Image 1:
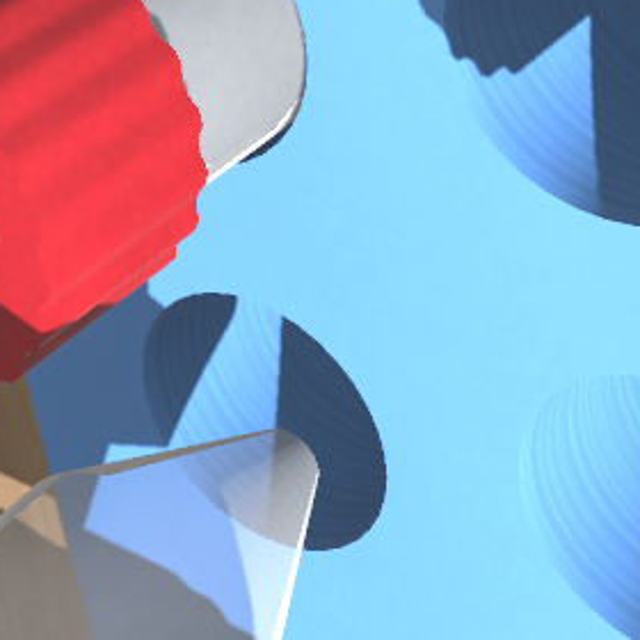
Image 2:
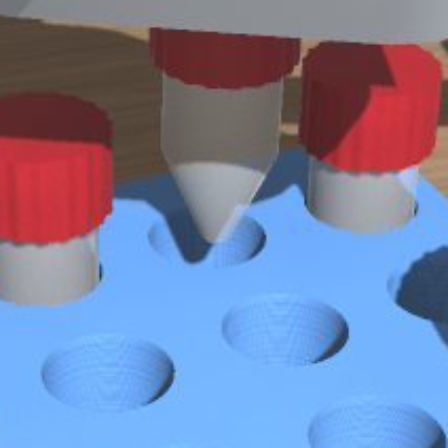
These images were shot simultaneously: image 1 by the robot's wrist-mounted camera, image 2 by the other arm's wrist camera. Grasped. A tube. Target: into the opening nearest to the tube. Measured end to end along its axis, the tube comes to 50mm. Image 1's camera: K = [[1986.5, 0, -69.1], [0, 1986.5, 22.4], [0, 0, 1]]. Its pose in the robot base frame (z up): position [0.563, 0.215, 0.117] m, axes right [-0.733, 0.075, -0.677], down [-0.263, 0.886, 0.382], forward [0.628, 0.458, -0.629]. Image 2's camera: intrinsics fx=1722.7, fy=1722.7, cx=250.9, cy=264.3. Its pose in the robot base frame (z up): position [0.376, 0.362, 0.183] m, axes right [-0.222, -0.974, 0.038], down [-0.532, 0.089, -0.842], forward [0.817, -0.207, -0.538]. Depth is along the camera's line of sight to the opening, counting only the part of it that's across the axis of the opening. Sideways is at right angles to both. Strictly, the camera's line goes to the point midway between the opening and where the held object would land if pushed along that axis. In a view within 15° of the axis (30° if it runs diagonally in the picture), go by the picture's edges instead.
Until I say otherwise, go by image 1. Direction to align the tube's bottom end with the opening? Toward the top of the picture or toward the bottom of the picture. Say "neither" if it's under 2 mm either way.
up

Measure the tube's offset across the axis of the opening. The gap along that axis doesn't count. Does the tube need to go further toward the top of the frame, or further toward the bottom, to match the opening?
Further toward the top

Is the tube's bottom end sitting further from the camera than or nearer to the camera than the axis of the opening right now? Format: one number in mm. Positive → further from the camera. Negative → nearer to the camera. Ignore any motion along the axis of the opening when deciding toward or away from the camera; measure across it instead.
-2.8
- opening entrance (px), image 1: (258, 422)
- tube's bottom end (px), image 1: (287, 459)
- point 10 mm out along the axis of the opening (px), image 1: (174, 498)
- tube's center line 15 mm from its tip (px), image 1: (161, 584)
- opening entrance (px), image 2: (207, 236)
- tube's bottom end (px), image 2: (215, 235)
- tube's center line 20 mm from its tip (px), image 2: (220, 134)
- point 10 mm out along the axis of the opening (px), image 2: (208, 186)
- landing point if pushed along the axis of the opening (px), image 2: (215, 248)
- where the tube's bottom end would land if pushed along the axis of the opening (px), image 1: (309, 439)
